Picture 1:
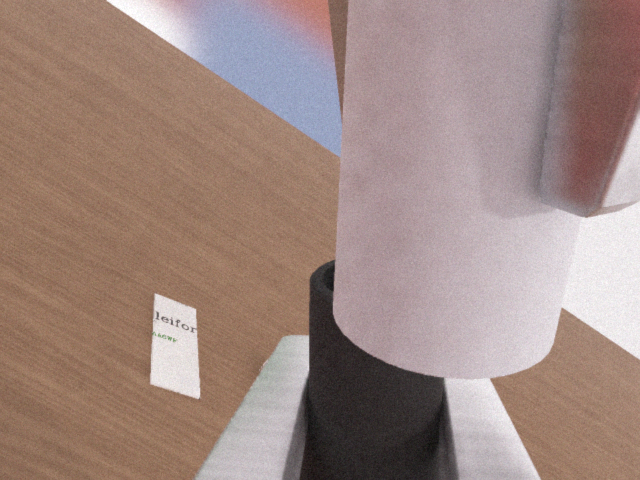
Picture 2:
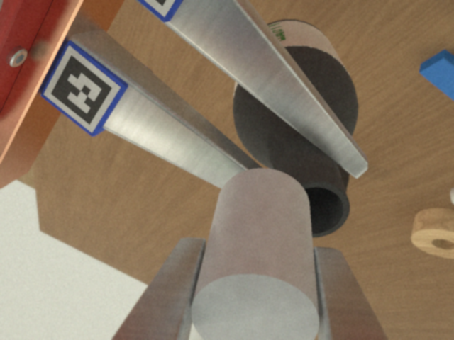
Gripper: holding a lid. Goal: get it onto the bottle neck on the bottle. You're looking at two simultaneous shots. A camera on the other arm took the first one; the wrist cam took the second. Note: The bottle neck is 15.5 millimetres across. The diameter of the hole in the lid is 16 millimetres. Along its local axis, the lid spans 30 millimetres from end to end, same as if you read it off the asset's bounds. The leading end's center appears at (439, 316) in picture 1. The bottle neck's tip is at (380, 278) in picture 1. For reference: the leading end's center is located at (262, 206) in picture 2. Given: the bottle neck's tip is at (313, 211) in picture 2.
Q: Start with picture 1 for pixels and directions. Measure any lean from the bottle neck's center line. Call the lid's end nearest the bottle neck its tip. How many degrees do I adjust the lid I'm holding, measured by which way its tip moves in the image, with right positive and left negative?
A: 2°
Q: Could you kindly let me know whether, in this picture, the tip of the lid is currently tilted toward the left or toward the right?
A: The tip is tilted toward the left.
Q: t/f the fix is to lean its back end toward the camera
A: false
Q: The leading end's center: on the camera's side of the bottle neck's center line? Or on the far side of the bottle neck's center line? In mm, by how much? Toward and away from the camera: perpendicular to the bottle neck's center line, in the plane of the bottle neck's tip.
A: camera's side, 9.4 mm
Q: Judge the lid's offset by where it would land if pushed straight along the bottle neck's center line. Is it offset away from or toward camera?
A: Toward
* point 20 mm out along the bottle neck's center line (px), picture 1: (389, 90)
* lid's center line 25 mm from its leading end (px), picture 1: (477, 27)
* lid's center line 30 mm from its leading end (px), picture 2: (253, 319)
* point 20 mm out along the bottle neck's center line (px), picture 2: (327, 279)
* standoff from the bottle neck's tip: 0.7 mm
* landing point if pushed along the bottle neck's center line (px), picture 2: (262, 204)
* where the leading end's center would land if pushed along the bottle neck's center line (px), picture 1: (438, 323)
